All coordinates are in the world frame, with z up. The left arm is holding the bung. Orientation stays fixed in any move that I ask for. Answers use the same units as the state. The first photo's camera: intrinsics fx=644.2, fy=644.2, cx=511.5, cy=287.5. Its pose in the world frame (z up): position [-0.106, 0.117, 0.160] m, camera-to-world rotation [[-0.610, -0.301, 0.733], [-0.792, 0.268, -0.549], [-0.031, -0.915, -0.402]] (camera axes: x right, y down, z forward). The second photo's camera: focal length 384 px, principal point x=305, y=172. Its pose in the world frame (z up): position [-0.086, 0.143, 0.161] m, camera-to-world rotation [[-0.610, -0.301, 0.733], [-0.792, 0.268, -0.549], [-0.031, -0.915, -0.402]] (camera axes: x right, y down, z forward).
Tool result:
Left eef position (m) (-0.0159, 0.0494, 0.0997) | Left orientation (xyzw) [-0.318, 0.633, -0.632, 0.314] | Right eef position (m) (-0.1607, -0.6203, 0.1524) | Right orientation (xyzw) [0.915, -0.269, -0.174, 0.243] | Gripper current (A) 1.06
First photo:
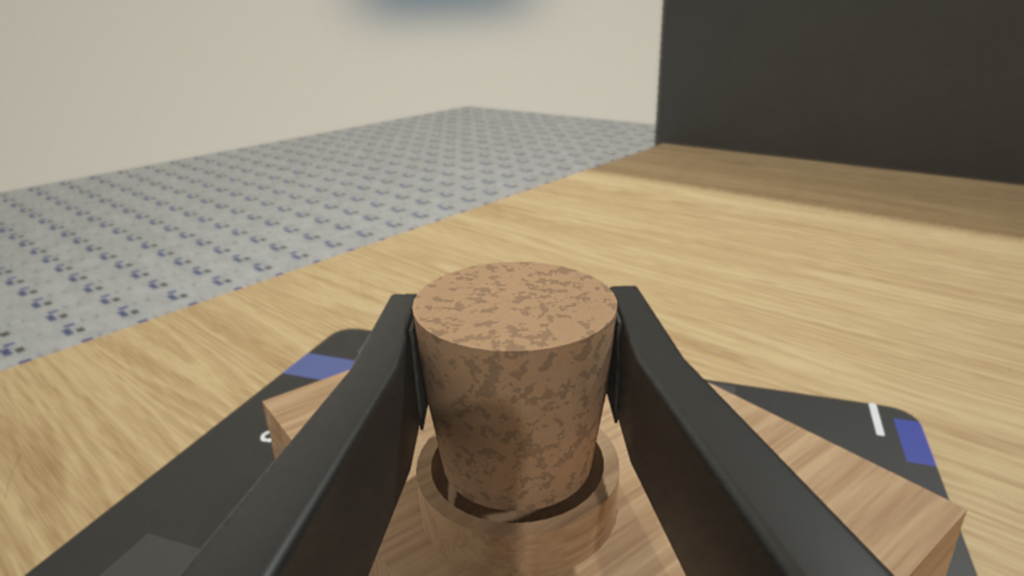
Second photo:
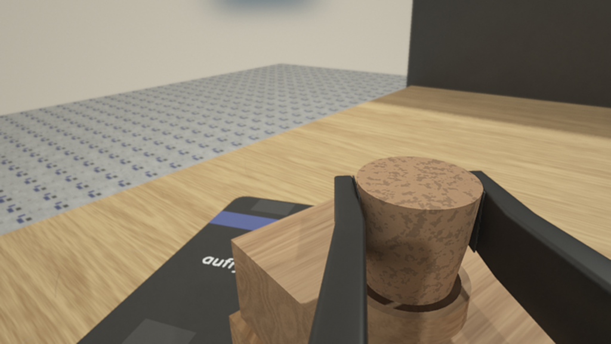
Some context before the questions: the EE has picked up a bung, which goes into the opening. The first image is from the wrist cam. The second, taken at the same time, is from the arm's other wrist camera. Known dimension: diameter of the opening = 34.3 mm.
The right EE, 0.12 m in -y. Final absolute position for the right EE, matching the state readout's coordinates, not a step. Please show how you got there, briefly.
Now at (-0.1607, -0.6203, 0.1524)
Move by (0.0000, -0.1200, 0.0000)
x: -0.1607 + 0.0000 = -0.1607
y: -0.6203 - 0.1200 = -0.7403
z: 0.1524 + 0.0000 = 0.1524
Final answer: (-0.1607, -0.7403, 0.1524)
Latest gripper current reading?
1.06 A
